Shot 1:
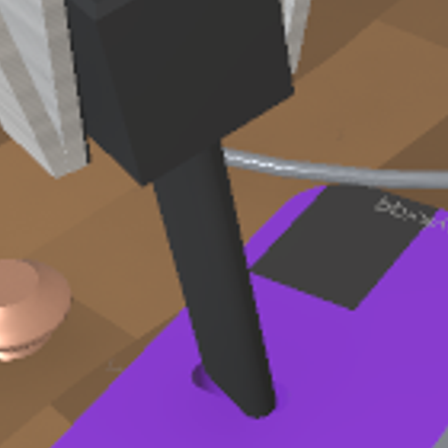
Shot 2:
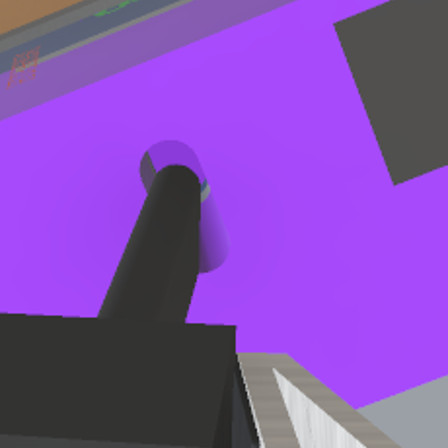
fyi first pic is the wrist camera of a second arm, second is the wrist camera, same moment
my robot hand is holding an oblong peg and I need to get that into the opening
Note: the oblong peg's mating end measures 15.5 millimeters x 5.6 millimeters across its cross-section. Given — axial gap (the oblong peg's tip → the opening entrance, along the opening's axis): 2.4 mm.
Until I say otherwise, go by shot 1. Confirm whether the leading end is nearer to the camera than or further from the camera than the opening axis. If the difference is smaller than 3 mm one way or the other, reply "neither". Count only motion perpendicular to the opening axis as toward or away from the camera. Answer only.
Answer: neither

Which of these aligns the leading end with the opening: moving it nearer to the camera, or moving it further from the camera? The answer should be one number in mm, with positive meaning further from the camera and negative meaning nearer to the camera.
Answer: 2.1

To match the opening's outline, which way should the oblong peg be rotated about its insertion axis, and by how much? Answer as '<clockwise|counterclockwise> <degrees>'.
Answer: counterclockwise 22

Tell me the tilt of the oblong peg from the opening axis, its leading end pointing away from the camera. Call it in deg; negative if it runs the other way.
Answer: 7

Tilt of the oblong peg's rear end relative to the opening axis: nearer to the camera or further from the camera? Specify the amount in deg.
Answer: 7° nearer
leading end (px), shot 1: (240, 385)
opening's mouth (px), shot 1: (240, 386)
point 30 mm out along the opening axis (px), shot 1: (228, 235)
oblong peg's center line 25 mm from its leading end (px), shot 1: (213, 277)
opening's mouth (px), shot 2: (185, 207)
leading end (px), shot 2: (176, 227)
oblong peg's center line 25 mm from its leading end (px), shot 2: (151, 301)
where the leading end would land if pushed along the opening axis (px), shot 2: (175, 221)
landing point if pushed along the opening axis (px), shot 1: (240, 395)

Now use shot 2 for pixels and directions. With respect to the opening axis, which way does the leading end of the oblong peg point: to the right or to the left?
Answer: right

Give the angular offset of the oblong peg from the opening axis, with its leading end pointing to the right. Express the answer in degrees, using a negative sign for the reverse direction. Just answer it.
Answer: 9
